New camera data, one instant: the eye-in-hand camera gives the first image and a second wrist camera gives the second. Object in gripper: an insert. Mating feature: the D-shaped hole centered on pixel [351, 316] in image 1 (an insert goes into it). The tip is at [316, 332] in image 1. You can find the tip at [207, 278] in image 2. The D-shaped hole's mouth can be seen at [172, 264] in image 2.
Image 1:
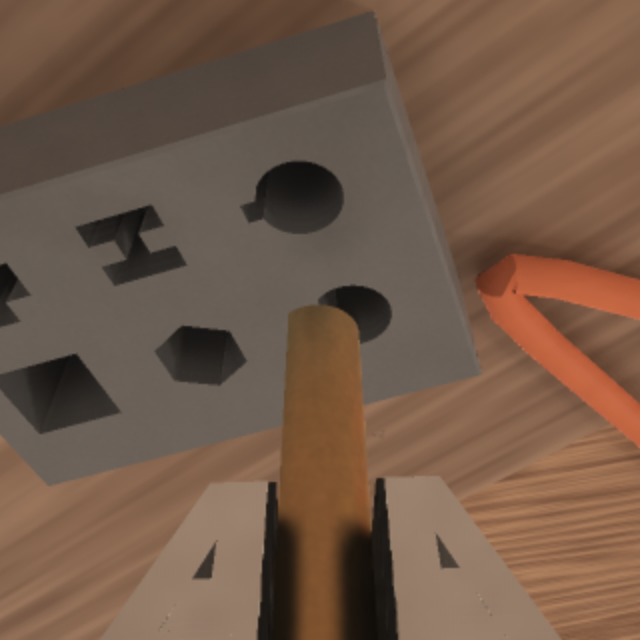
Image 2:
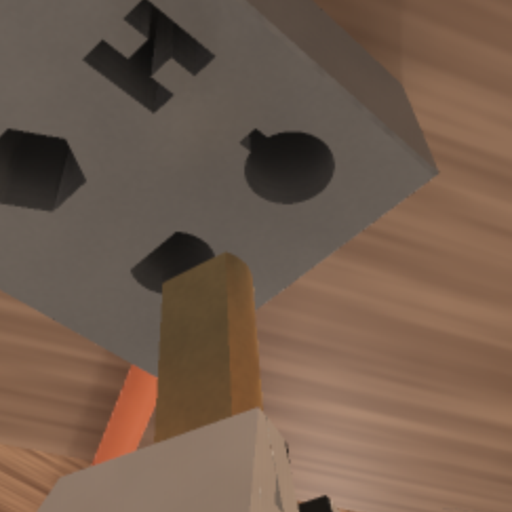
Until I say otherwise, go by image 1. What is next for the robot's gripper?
Roll the insert 13.8° counterclockwise, as seen from its tail end. Move the insert 4 mm right and 7 mm farther from the camera. Then slide it straight in.
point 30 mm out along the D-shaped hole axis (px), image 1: [363, 545]
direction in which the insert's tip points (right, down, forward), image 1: [-0.07, -0.53, 0.85]
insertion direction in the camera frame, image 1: [-0.07, -0.53, 0.84]
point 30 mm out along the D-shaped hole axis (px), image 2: [161, 508]
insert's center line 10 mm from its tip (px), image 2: [208, 355]
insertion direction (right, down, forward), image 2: [-0.07, -0.53, 0.84]
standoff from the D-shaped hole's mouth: 10 mm
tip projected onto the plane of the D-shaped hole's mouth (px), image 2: [207, 218]
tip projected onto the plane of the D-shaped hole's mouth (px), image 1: [316, 274]
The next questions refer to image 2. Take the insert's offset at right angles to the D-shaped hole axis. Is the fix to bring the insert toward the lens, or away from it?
Away from the lens, 7 mm.
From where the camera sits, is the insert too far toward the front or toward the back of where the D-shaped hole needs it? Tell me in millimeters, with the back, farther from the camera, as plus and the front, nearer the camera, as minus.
-7 mm
